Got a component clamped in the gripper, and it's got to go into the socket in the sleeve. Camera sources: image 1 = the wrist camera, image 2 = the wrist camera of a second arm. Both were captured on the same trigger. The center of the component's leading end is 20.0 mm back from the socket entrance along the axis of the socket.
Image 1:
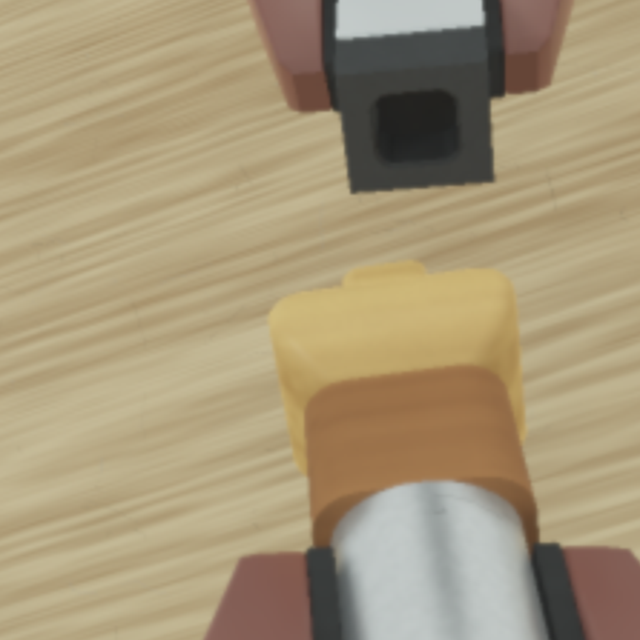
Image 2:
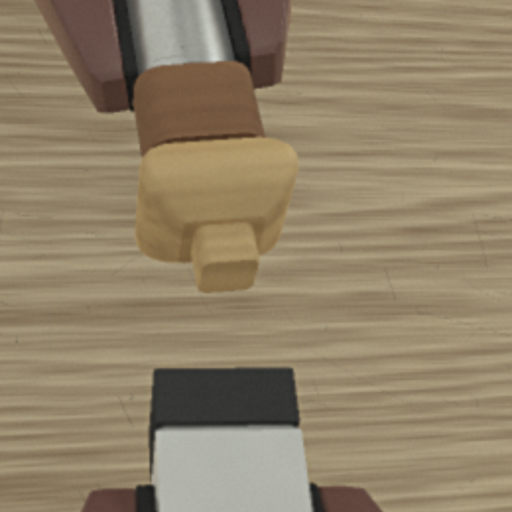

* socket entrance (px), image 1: (416, 129)
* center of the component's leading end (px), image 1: (387, 295)
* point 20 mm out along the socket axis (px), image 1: (420, 249)
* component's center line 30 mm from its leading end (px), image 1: (424, 528)
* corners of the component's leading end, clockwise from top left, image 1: (341, 268), (424, 256), (432, 322), (351, 333)
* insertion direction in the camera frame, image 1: [0.09, -0.61, 0.79]
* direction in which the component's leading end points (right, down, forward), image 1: [0.00, -0.57, 0.82]
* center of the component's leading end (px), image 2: (228, 276)
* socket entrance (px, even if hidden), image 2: (216, 399)
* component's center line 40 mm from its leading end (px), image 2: (182, 47)
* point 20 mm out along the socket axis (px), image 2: (204, 253)
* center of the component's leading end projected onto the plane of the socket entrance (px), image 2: (242, 419)
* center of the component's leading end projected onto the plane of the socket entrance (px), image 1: (386, 173)
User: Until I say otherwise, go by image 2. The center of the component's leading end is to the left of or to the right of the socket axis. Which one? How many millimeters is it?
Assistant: right, 2.6 mm
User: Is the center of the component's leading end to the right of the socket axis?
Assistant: yes
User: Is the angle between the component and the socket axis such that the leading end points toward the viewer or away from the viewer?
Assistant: away
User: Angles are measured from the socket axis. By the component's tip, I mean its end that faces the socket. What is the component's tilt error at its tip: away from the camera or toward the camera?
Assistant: The tip is off by 3° away from the camera.
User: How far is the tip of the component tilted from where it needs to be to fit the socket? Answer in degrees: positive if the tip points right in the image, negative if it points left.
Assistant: +5°
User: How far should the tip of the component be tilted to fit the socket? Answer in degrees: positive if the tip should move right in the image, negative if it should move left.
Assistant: -5°
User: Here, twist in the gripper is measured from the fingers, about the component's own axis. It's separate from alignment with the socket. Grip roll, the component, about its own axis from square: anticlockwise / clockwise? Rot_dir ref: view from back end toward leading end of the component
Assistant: anticlockwise
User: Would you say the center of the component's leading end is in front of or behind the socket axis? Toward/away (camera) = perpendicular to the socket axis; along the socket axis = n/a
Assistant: behind
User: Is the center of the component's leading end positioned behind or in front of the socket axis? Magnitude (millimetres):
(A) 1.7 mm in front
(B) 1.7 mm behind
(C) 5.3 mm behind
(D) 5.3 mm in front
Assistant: C
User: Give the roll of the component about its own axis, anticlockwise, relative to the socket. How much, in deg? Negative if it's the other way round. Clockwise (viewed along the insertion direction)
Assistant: 1
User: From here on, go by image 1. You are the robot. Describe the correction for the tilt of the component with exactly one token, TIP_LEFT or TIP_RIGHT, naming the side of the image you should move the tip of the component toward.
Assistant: TIP_RIGHT
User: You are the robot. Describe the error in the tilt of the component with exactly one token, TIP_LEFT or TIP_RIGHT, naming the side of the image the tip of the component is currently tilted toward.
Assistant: TIP_LEFT
